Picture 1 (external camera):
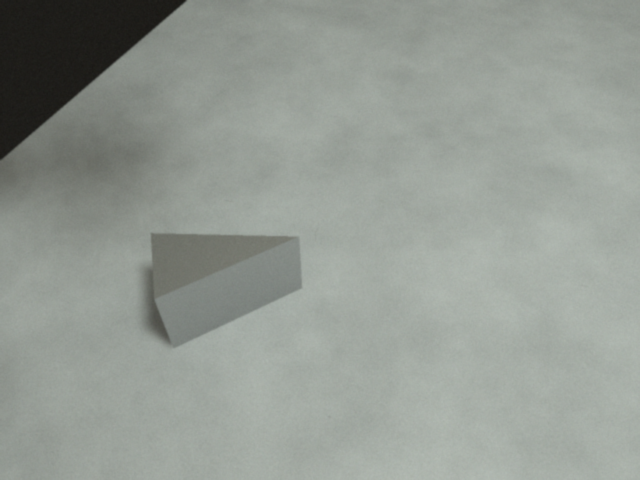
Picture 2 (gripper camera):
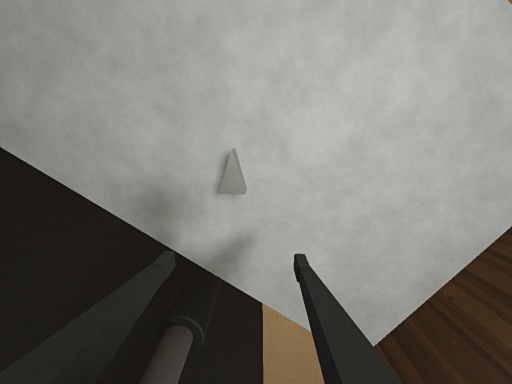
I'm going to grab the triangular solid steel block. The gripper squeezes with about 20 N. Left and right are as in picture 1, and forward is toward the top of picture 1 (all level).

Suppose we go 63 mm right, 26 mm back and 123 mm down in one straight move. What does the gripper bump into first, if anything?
The triangular solid steel block
